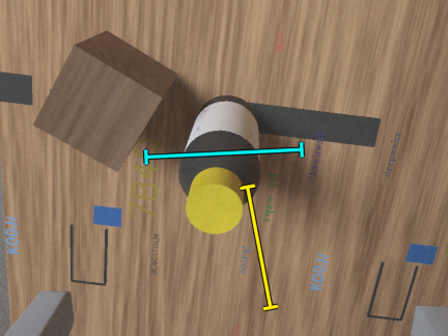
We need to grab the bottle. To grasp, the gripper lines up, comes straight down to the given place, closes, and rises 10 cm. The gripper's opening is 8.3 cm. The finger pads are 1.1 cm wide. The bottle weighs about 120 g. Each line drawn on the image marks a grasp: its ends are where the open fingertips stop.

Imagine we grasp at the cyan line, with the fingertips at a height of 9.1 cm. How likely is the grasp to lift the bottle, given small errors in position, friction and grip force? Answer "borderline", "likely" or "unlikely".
unlikely
